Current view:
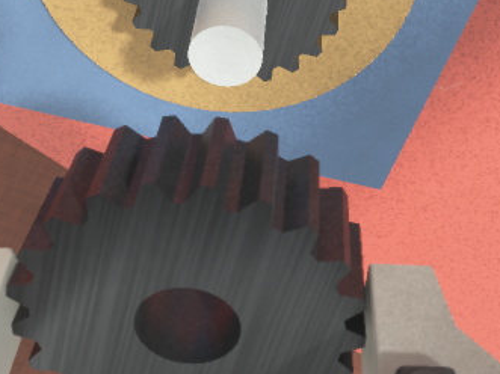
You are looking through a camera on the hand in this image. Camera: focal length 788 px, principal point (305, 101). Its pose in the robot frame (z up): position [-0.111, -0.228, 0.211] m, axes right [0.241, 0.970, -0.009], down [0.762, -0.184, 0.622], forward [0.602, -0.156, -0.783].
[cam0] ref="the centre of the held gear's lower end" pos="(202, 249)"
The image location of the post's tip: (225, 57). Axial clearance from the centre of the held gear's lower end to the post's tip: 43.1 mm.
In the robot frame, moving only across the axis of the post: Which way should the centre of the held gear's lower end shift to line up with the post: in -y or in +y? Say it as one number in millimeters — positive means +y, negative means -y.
1.0

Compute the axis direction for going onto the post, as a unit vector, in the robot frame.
[0.00, 0.00, -1.00]

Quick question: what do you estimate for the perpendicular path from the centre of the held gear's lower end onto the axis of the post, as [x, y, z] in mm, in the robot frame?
[-4.5, 1.0, 0.0]

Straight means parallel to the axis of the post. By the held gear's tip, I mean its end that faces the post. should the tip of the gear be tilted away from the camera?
no

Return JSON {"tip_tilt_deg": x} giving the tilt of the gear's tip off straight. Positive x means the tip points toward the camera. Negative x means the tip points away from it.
{"tip_tilt_deg": -7}

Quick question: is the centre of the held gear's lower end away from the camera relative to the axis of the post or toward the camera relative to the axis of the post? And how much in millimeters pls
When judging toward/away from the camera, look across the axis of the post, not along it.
Away, 4.5 mm

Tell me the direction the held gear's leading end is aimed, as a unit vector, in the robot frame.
[0.13, -0.02, -0.99]

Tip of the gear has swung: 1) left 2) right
2

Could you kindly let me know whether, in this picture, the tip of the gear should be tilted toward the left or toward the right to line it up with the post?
The tip should be tilted toward the left.
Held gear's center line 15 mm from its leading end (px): (187, 326)
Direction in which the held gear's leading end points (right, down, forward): [0.02, -0.52, 0.86]
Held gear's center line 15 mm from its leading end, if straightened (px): (190, 336)
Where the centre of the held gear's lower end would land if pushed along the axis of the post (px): (227, 76)
